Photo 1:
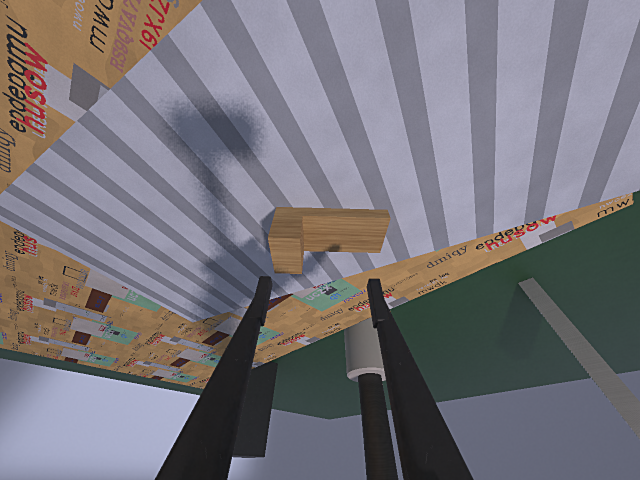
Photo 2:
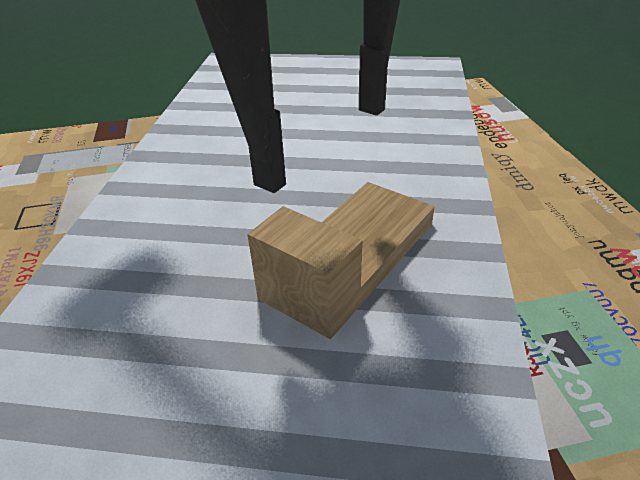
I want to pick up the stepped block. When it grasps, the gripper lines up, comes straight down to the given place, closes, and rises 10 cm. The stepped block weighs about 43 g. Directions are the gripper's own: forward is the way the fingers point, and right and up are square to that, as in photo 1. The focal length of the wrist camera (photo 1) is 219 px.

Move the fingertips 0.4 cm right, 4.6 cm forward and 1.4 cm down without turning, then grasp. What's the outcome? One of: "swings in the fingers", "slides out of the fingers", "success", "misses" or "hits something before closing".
hits something before closing

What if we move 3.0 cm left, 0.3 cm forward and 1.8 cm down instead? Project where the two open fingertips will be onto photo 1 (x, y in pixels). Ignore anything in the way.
(235, 292) and (321, 293)

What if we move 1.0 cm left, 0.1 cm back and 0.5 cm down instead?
(258, 286) and (351, 287)
